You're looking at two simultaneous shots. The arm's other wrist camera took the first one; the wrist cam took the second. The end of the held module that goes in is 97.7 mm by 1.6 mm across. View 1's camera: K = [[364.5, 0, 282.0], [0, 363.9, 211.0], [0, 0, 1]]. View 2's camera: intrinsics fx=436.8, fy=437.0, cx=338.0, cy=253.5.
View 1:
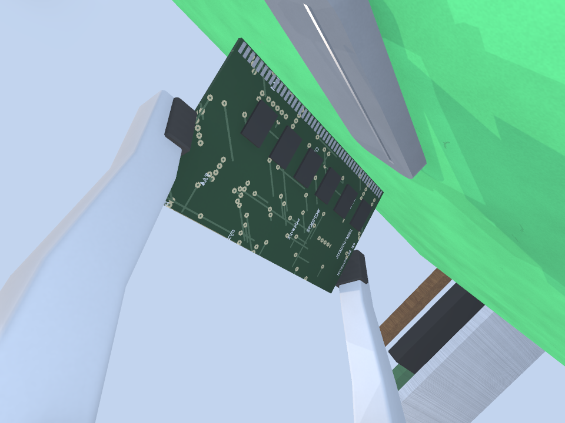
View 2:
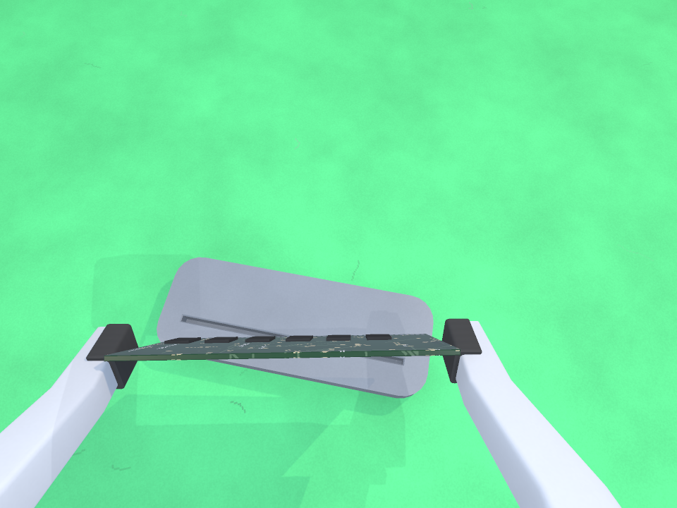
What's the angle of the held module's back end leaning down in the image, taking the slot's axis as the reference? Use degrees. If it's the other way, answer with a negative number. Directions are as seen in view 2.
17.7

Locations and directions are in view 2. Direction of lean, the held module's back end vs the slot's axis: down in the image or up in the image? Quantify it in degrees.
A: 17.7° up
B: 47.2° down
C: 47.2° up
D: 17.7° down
D

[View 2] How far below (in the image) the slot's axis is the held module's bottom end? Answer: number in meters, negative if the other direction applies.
0.003

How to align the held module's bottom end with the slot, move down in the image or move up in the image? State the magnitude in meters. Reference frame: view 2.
0.003 m up

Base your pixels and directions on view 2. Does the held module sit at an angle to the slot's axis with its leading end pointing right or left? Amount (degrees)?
1.8° right

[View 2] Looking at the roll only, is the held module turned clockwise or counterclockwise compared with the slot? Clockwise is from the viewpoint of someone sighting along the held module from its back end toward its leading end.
counterclockwise
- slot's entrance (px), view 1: x=360, y=105
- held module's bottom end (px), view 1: x=328, y=132
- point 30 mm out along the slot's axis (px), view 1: x=309, y=162
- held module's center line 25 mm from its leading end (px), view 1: x=297, y=188
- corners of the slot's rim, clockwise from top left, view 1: x=307, y=10, x=313, y=12, x=392, y=161, x=388, y=159
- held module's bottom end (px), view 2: x=301, y=338
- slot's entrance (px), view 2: x=290, y=339
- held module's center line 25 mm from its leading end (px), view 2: x=293, y=344
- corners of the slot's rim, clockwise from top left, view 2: x=186, y=316, x=399, y=357, x=399, y=363, x=184, y=321
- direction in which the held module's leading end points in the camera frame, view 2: [0.02, 0.10, 0.99]
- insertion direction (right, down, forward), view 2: [-0.01, 0.40, 0.92]
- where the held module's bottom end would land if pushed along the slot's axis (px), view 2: x=304, y=347
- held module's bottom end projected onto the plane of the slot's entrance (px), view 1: x=359, y=98
